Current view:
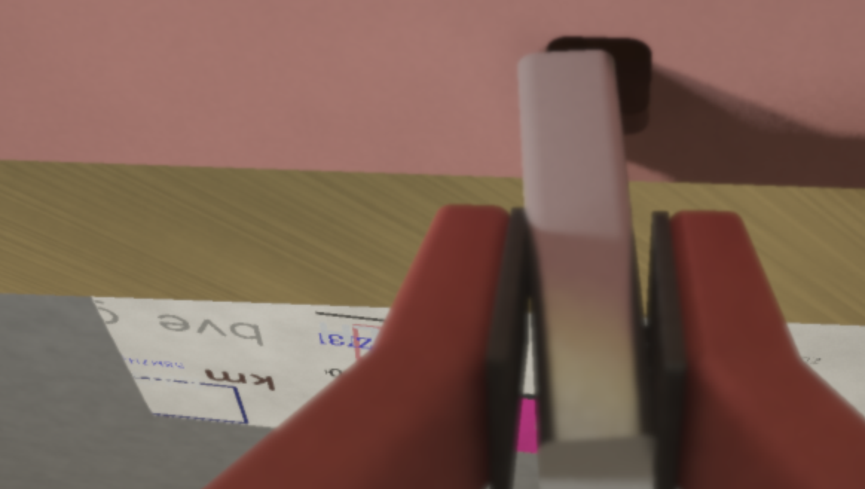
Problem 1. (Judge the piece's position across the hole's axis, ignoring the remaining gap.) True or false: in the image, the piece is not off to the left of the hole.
False

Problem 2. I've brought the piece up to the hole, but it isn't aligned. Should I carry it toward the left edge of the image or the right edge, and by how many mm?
The right edge, 3.4 mm

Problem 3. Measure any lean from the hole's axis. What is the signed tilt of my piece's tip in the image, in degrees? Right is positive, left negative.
-7°
